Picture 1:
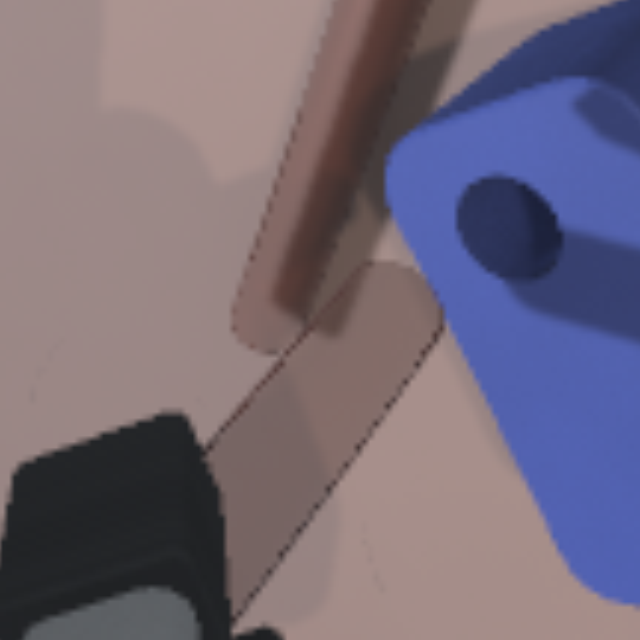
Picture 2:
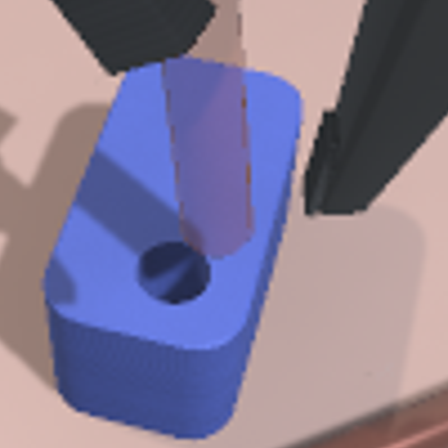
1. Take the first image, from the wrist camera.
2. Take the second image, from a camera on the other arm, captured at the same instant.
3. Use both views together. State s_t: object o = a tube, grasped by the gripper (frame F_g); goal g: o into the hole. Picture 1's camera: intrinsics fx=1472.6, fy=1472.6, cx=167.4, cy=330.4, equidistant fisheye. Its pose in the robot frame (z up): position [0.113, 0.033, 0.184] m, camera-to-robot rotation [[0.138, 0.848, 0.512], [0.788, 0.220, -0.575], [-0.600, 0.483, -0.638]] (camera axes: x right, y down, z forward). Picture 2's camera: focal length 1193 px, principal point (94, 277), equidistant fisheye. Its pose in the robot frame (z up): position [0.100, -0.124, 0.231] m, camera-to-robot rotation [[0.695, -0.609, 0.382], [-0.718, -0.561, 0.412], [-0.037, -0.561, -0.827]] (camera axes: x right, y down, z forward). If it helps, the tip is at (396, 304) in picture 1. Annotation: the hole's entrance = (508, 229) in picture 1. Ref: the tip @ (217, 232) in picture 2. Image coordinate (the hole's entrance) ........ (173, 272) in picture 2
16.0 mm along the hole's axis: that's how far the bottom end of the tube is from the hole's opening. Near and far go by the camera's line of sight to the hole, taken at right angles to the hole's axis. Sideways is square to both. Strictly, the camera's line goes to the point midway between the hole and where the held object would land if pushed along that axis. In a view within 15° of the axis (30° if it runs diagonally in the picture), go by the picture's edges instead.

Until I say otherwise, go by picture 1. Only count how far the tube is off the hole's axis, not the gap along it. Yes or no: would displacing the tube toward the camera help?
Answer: Yes

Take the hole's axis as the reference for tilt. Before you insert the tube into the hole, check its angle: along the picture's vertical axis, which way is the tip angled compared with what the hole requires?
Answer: Up

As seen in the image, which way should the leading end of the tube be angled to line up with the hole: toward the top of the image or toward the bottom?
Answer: bottom

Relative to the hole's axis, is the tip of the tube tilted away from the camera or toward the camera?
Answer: away

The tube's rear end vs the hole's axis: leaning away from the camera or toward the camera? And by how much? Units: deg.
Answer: toward, 5.1°
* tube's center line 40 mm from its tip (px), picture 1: (243, 501)
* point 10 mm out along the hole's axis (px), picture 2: (174, 242)
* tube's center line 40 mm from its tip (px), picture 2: (203, 67)
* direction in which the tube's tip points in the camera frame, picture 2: [0.13, 0.63, 0.77]
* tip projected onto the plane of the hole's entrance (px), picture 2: (213, 281)
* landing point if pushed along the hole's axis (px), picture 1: (458, 245)
